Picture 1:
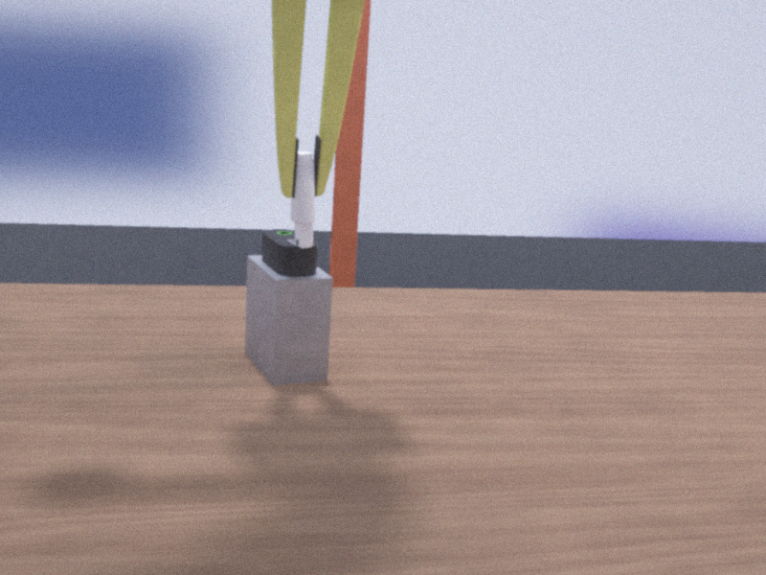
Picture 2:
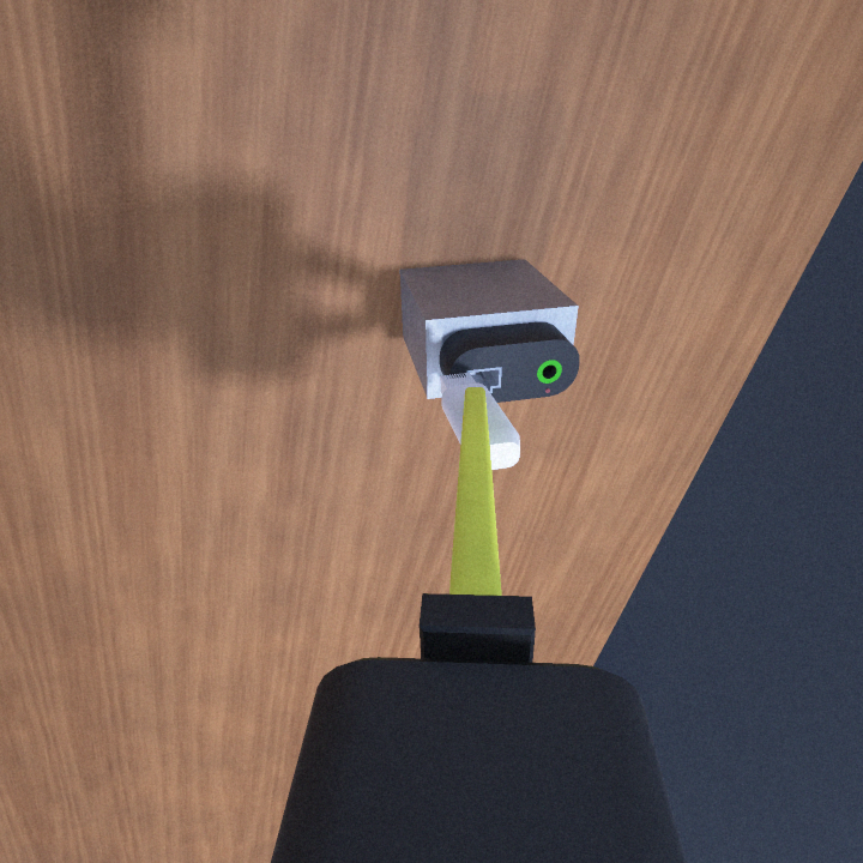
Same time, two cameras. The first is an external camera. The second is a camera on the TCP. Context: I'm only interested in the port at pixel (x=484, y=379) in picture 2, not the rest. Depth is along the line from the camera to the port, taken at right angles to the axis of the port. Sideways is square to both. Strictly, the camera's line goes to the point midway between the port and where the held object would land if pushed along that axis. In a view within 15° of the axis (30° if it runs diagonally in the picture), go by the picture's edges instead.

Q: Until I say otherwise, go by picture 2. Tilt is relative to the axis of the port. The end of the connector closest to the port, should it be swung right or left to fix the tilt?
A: It should be swung right.

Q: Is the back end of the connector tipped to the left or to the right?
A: right

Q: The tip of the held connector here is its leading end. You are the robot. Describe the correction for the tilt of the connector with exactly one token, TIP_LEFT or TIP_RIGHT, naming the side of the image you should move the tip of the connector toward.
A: TIP_RIGHT

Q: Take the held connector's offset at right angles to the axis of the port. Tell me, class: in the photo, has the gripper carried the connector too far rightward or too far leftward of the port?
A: It has carried it too far leftward.

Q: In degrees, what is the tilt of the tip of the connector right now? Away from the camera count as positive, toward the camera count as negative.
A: +2°

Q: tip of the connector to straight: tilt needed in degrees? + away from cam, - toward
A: -2°

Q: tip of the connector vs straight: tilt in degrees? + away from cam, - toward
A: +2°

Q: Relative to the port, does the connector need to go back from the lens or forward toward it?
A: Back from the lens, 6 mm.
